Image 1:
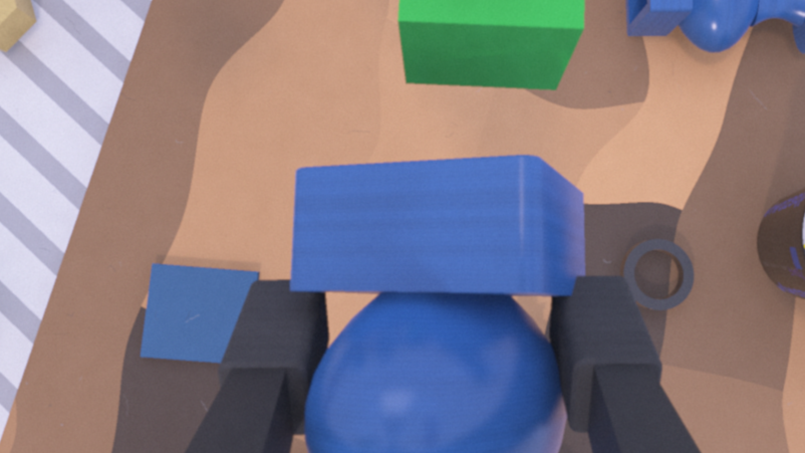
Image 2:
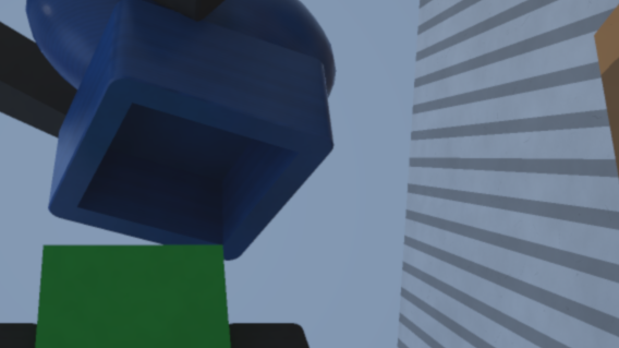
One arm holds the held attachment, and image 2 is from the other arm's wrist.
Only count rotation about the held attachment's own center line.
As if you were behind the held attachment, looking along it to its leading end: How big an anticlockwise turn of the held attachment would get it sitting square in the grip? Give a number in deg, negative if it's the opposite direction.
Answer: -20
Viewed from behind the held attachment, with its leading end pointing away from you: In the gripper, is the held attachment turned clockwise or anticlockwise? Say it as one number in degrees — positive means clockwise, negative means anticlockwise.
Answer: -20
